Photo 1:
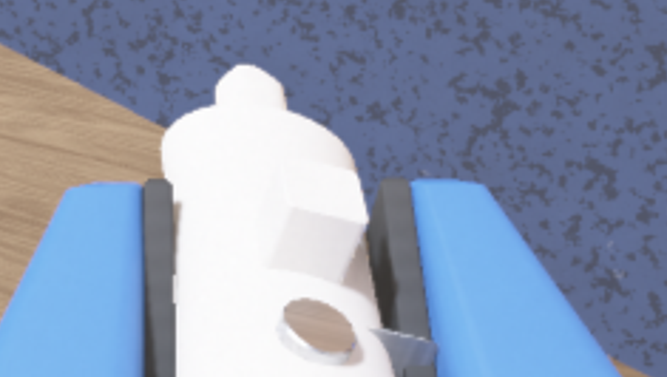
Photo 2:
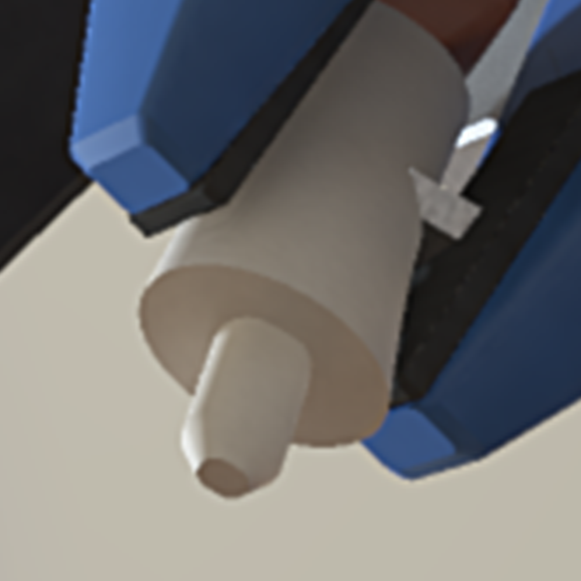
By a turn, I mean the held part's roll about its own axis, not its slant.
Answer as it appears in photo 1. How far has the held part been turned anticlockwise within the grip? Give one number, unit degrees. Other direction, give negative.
-16.7
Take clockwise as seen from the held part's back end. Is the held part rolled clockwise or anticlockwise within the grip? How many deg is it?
16.7 degrees clockwise
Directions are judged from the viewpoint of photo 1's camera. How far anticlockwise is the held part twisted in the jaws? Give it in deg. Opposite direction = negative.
-16.7
